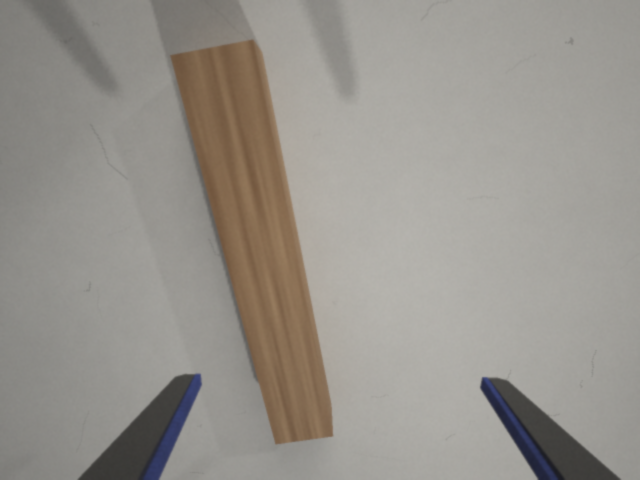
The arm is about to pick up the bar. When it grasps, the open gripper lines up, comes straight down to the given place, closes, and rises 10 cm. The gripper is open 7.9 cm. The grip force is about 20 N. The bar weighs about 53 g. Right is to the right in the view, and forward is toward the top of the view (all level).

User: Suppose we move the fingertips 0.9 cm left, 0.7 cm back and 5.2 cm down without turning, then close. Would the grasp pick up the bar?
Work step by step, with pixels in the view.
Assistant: Open fingertips: (219, 309) and (402, 312)
Their height above the table: 1.1 cm
Way in: clear.
The fingers overlap it by 0.8 cm from their tips.
Width at the pads: 2.9 cm
Once gripped, the pads press on it about 15° from head-on.
Weight: about 53 g
Center of mass: (269, 271), 1.8 cm horizontally from the middle of where it's gripped
The pads can hold that.
Answer: Yes.

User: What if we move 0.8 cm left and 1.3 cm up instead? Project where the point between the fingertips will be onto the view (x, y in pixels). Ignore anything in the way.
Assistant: (312, 415)
